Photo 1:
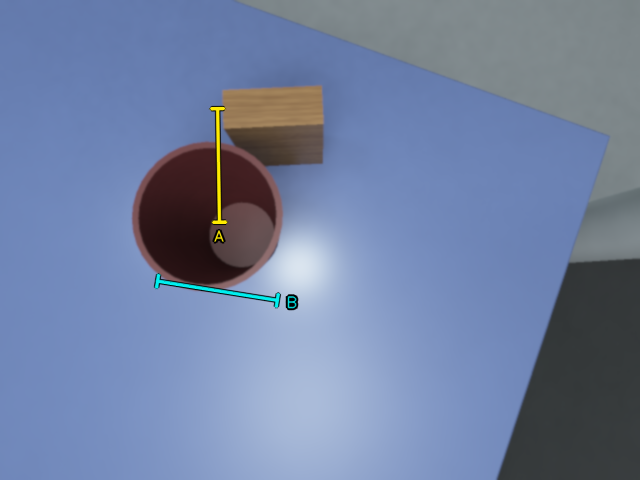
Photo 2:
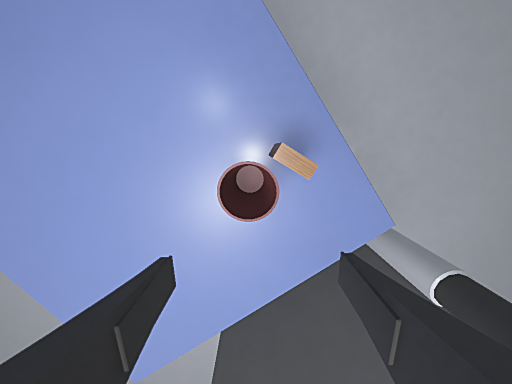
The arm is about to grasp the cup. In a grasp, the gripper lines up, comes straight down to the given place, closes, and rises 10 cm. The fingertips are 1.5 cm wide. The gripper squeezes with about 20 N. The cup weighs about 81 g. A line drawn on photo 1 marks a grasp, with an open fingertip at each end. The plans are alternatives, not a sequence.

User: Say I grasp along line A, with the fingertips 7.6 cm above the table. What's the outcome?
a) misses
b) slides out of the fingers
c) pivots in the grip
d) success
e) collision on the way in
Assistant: e

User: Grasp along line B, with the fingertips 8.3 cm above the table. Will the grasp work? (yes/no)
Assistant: no
